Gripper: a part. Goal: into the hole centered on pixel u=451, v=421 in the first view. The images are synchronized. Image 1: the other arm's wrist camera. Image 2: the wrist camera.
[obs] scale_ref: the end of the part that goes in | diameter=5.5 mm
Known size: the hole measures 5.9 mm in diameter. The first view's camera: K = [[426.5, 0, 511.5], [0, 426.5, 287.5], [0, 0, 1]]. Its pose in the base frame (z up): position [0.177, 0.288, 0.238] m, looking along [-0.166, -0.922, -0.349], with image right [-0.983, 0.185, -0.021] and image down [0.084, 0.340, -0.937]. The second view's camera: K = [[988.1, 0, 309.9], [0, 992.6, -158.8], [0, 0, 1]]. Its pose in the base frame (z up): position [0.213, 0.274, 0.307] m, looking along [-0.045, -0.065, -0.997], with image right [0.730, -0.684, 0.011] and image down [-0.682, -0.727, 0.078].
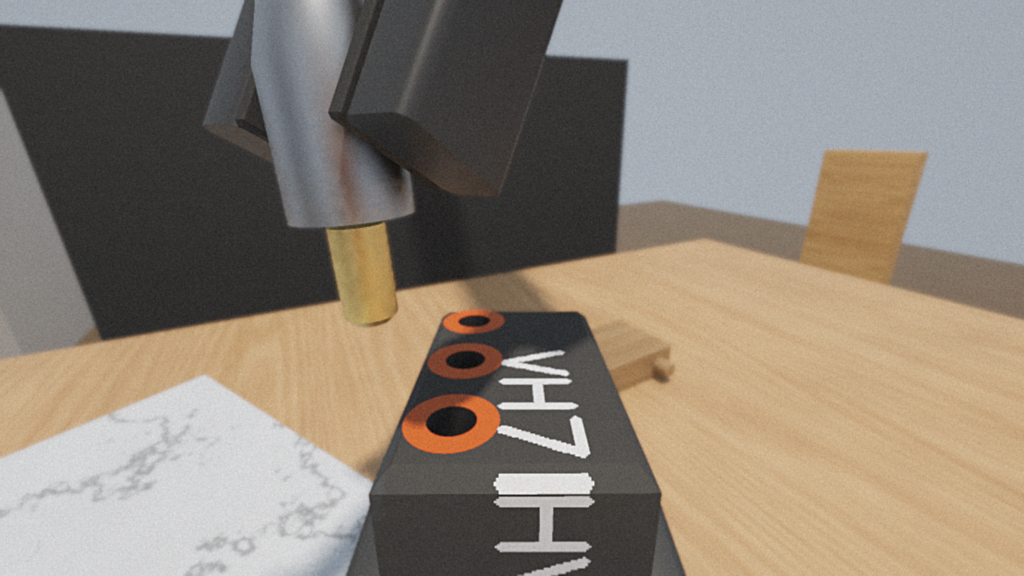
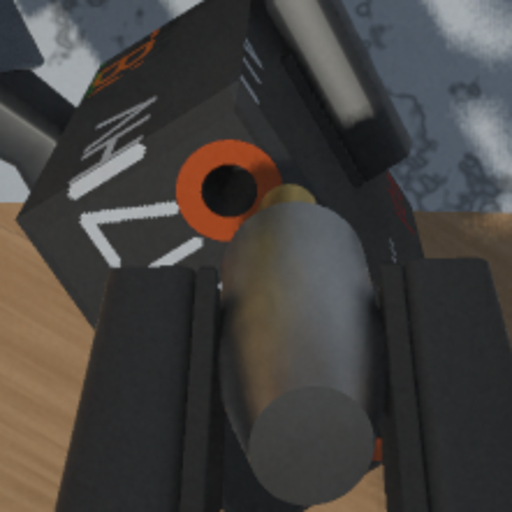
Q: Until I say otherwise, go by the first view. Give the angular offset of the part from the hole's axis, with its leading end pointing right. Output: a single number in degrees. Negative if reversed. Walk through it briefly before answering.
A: Leading end at [373, 320]
20 mm back along its center line: [336, 117]
If it were straight, that would be at [349, 116]
The difference has a component of 13.4 px left
At about 11.68 px/mm, that's 13.4 / 11.68 = 1.1 mm
Its tail end leans asin(1.1 / 20) = 3° that way, so its leading end points right
Final answer: 3

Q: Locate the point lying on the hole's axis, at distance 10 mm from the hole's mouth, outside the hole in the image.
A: [447, 342]

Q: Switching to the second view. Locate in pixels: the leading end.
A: [287, 209]

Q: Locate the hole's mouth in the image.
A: [229, 190]

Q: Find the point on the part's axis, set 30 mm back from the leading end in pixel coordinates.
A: [310, 432]

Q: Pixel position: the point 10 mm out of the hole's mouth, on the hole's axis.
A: [222, 240]

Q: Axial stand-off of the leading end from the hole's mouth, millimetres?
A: 12.8 mm

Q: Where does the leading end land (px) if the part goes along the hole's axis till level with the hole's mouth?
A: [287, 149]

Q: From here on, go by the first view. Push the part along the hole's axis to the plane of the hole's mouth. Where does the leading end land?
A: [385, 423]

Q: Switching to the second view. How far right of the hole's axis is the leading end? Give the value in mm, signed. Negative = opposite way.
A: 5.8

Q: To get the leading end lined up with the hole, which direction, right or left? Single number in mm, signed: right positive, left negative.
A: -5.8
